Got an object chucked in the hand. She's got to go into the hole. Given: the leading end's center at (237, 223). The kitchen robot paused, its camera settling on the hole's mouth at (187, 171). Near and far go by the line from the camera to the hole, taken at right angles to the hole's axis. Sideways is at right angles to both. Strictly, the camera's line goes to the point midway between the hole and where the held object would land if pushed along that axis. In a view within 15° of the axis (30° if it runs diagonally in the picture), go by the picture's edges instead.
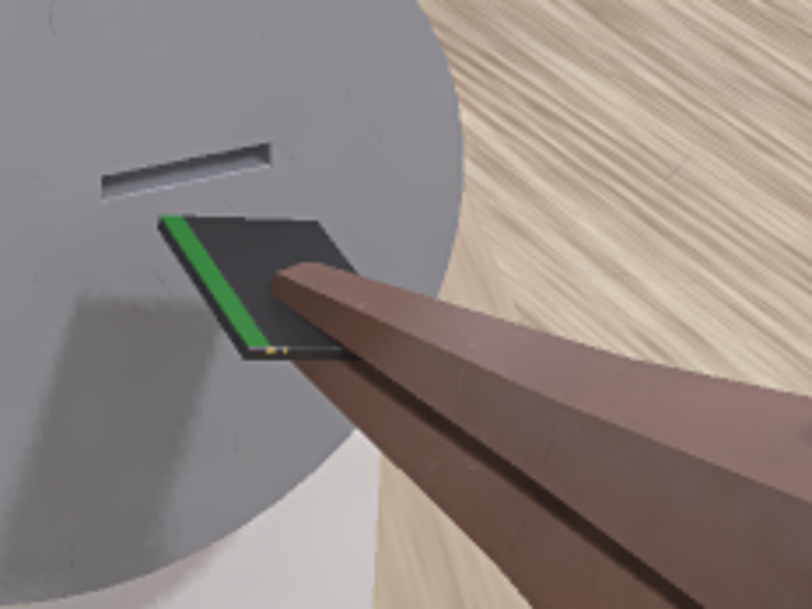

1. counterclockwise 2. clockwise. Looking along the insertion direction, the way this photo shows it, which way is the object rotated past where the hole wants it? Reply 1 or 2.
2

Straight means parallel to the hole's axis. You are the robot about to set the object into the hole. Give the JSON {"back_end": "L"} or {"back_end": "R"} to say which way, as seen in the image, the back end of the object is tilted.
{"back_end": "L"}

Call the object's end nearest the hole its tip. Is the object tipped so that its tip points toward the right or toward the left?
Its tip points toward the right.

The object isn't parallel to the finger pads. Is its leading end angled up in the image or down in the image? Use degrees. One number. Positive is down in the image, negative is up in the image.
-2

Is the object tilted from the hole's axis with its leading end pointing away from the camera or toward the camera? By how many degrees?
Toward, 1°

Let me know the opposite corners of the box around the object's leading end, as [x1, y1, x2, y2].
[156, 214, 316, 232]

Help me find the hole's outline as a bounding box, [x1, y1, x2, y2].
[102, 143, 269, 199]

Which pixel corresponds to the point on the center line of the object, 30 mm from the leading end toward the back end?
(324, 345)

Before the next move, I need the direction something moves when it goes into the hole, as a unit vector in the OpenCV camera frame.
[-0.43, -0.50, 0.75]

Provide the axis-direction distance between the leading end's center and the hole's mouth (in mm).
15.6 mm

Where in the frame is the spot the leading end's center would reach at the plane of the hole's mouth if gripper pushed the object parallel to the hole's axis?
(194, 170)
